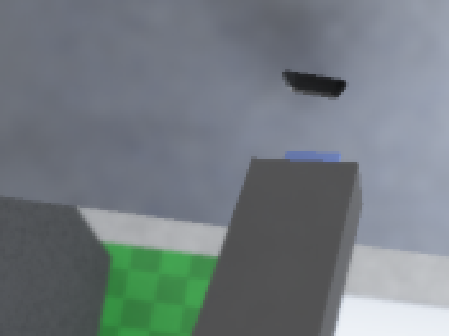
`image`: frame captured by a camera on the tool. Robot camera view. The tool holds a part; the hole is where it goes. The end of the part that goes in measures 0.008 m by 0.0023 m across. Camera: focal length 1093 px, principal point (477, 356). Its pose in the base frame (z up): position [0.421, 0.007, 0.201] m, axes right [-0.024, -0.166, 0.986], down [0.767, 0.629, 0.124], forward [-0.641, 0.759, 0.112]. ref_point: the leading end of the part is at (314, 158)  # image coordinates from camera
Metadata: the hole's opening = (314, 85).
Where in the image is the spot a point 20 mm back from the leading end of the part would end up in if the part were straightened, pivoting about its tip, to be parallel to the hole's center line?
(296, 257)
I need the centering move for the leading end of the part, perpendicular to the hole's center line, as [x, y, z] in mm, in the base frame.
[0.0, -5.8, -1.4]
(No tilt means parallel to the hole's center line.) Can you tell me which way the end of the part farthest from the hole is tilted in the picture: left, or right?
Left
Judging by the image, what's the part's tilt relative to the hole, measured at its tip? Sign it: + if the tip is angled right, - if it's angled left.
3.0°
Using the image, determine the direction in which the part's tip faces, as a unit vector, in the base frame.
[-1.00, 0.07, 0.05]
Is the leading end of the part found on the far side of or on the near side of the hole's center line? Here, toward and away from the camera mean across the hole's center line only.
Far side
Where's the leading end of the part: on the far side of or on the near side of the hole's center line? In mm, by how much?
6 mm to the far side
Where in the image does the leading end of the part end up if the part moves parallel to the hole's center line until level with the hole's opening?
(321, 118)
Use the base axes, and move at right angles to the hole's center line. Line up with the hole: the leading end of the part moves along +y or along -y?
-y
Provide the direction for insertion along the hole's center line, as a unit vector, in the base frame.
[-1.00, 0.00, 0.00]
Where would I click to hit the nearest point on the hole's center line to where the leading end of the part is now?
(306, 124)
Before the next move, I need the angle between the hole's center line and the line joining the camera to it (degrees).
37.3
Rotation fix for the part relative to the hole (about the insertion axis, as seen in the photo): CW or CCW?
CW
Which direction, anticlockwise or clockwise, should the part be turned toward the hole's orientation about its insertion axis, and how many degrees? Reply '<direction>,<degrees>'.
clockwise,9.5
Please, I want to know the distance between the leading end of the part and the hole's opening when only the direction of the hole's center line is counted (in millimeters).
9
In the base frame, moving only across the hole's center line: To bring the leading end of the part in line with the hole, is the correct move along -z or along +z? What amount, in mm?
1 mm -z
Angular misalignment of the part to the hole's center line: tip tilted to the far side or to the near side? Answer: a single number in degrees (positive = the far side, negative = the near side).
+3.7
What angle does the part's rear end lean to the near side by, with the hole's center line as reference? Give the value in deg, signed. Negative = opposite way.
+3.7
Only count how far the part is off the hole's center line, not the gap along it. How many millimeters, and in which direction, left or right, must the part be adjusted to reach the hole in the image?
2 mm, left
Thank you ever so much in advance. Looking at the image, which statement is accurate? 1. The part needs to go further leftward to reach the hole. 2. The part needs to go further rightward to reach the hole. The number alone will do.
1
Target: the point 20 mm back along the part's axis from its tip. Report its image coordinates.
(289, 248)
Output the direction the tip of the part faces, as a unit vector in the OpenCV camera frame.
[0.06, -0.72, 0.70]
